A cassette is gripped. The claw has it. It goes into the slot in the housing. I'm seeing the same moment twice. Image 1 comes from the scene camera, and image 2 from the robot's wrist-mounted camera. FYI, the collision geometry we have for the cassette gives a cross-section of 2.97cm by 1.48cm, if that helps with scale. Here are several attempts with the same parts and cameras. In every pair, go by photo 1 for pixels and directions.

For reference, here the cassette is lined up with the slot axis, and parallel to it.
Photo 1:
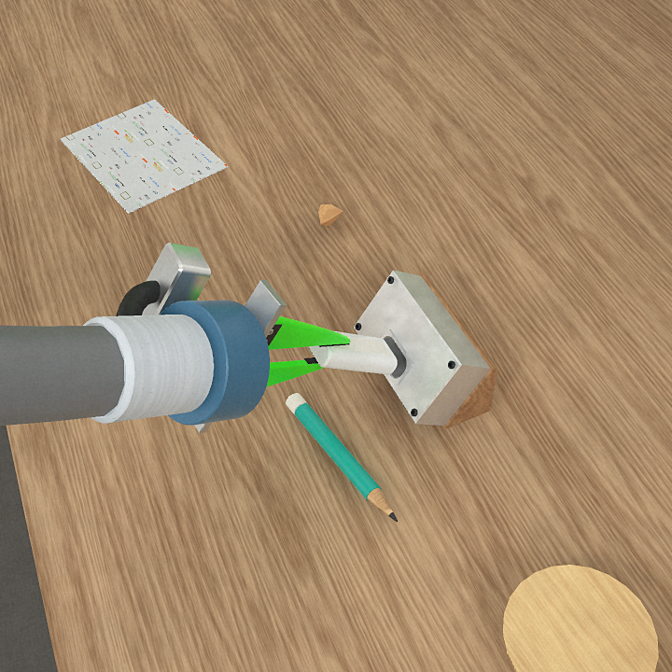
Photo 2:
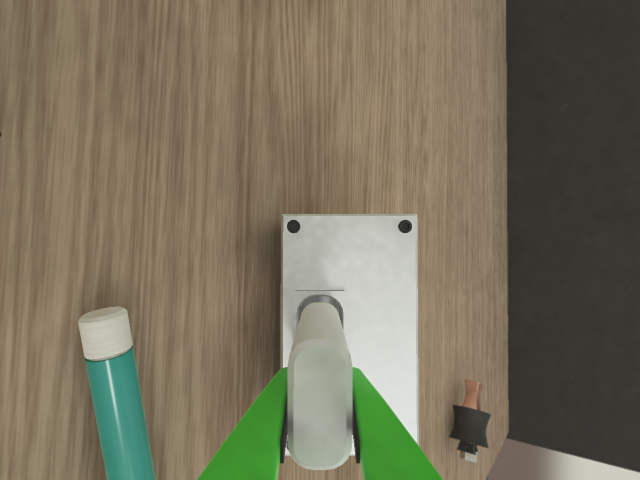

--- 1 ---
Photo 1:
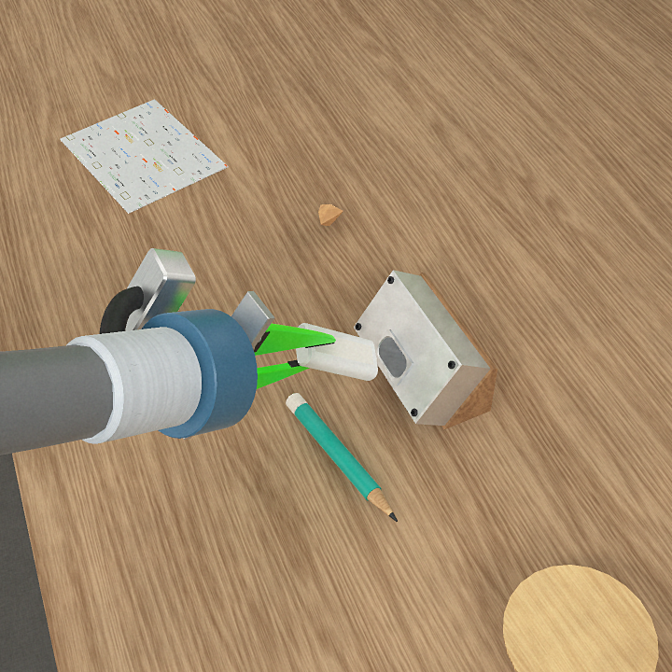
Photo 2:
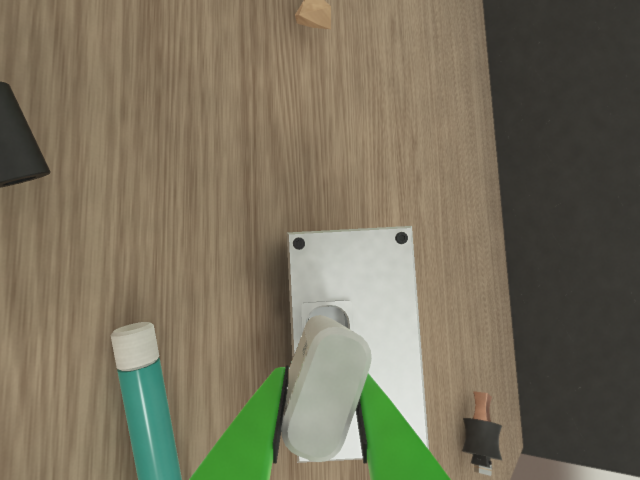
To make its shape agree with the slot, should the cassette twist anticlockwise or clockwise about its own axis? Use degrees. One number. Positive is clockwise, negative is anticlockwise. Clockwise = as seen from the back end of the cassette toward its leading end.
-24
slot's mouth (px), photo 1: (391, 357)
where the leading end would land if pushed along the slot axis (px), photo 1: (387, 362)
